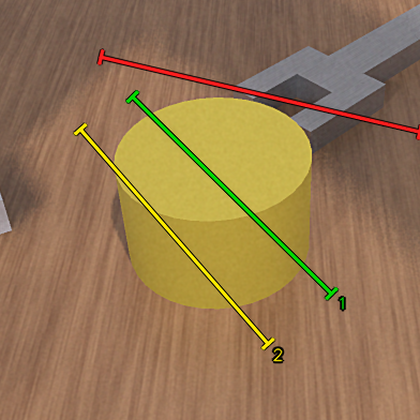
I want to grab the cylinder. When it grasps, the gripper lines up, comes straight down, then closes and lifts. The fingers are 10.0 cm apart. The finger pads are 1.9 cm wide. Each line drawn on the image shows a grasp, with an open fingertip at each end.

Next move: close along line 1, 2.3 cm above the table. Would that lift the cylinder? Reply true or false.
true
